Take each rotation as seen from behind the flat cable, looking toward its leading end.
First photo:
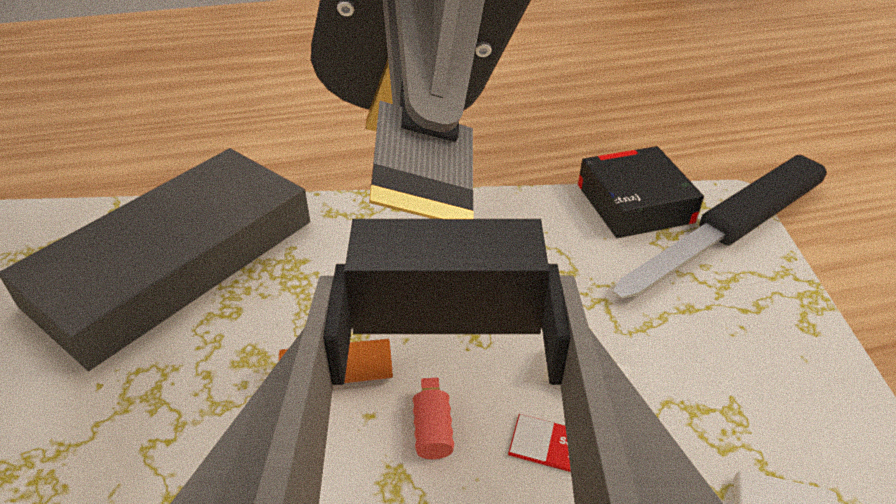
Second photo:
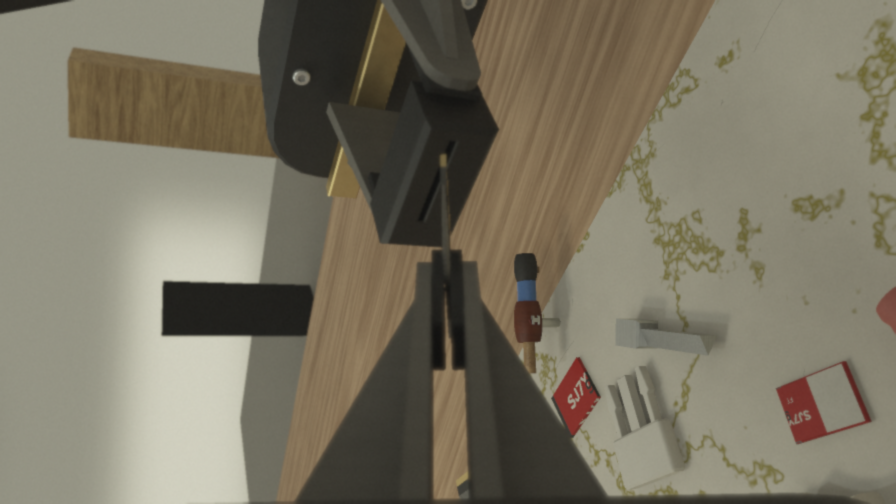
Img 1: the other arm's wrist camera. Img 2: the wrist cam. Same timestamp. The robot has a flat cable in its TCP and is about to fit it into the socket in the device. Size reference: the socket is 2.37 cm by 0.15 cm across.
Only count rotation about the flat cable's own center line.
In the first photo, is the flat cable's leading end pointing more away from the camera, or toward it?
Toward

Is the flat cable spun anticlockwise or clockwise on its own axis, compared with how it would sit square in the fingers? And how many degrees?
Anticlockwise, 2 degrees
